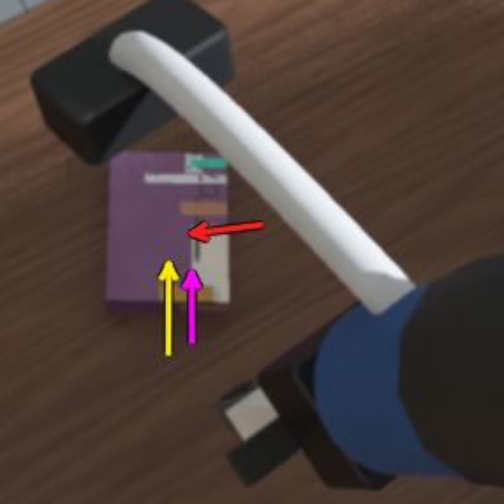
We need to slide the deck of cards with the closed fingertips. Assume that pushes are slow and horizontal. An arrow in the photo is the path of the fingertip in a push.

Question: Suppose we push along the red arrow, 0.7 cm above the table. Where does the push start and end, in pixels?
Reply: From [261, 224] to [191, 233]

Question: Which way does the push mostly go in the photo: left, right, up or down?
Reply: left

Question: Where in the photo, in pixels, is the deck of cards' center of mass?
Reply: [167, 232]

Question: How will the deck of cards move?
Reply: It slides along with almost no turn.
